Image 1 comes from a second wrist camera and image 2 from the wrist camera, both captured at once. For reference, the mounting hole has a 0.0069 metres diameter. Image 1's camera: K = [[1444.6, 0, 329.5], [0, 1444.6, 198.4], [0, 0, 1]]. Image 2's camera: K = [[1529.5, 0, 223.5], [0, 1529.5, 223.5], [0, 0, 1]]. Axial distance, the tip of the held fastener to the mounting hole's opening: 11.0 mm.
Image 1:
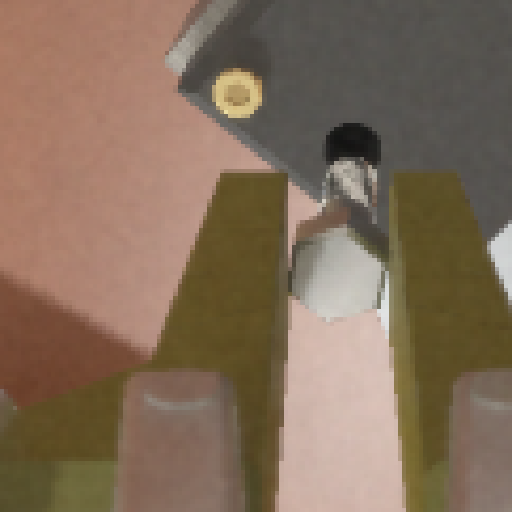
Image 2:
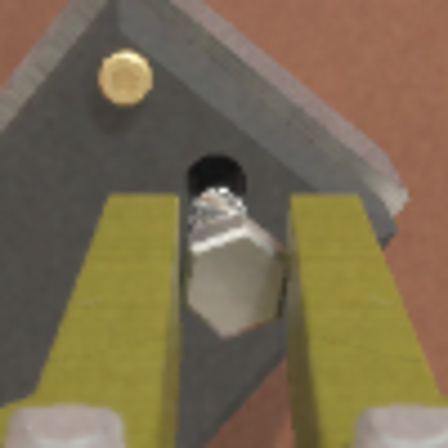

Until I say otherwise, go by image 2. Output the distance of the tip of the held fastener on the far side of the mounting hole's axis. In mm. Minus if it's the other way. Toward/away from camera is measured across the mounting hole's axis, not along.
0.3
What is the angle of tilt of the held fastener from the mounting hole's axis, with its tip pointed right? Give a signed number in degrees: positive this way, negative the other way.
-2
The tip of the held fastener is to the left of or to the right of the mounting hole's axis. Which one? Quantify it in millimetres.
left, 0.2 mm
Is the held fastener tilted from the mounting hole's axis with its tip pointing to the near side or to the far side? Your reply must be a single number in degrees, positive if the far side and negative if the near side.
2
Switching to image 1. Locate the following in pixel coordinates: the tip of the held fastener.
(352, 180)
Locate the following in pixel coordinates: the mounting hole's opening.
(352, 150)
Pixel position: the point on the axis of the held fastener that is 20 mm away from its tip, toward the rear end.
(339, 261)
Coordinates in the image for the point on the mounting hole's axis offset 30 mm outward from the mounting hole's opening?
(345, 253)
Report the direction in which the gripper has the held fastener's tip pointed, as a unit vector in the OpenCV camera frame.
[0.08, -0.40, 0.91]
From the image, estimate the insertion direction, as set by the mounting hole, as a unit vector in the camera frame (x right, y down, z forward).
[0.04, -0.37, 0.93]
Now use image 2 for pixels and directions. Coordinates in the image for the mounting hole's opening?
(215, 183)
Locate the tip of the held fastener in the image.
(217, 215)
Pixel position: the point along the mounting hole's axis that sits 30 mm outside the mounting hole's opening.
(226, 273)
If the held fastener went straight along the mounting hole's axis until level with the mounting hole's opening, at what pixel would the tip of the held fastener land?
(214, 186)
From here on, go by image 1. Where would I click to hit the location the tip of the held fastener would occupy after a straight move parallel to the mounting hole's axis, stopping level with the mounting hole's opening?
(354, 147)
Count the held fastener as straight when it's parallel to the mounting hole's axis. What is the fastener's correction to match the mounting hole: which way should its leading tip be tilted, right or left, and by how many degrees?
Left, 2 degrees
